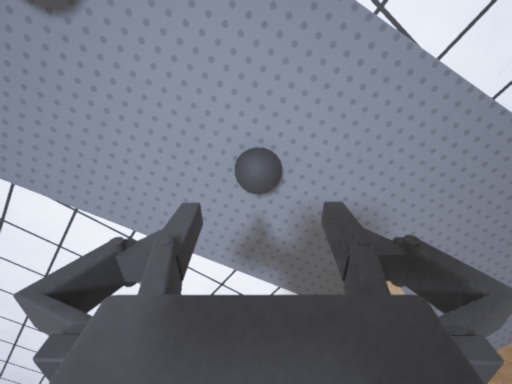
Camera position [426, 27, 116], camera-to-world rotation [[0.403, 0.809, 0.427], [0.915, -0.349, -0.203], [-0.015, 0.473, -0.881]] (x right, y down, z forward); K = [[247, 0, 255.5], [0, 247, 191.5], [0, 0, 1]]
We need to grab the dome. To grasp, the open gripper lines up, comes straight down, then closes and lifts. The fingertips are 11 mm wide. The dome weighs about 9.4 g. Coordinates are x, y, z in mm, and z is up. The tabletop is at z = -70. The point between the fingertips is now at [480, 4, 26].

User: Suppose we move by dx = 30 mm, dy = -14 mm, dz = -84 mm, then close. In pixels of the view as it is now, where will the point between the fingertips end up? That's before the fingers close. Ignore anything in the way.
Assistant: [260, 190]

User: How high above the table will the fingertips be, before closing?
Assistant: 13 mm

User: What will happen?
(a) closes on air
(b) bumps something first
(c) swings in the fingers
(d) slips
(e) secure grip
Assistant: d
